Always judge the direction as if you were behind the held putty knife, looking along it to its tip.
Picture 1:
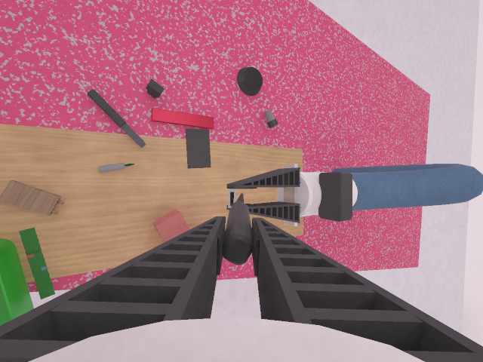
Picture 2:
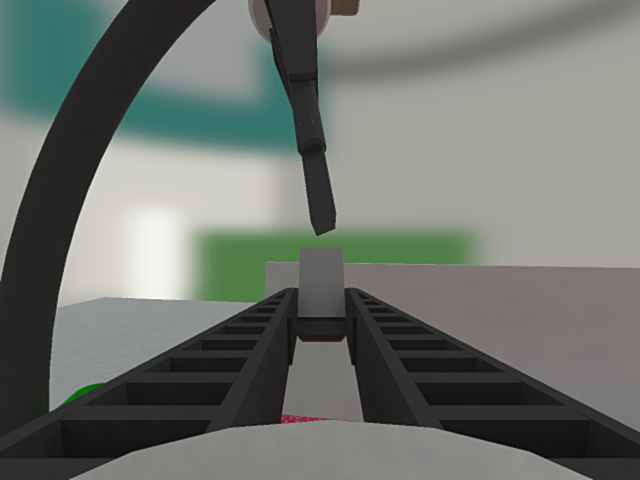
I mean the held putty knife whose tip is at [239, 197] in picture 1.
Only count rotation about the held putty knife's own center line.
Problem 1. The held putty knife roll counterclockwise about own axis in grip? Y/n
No
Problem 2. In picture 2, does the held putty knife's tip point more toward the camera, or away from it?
Toward
